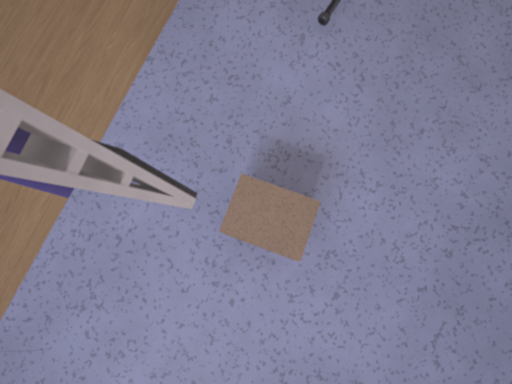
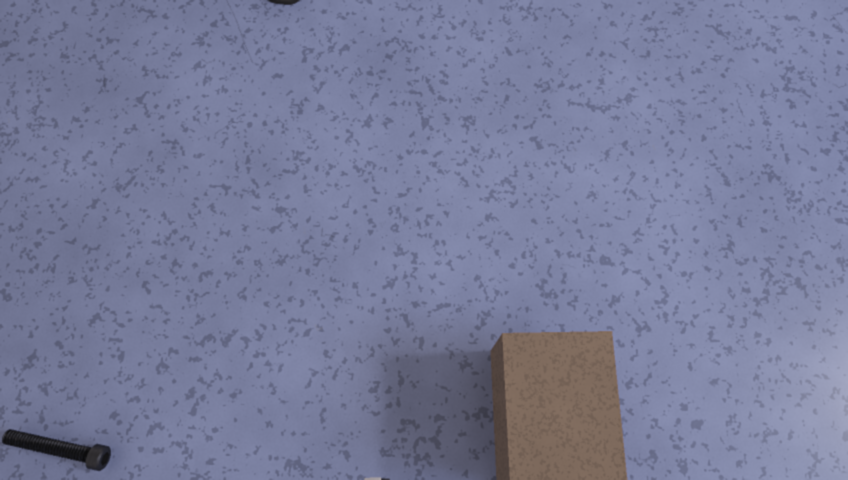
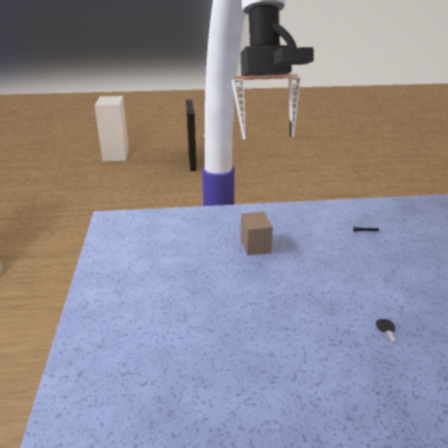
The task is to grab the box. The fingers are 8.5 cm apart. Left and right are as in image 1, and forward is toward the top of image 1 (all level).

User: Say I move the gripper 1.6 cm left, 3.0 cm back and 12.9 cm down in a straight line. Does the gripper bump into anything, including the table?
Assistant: No
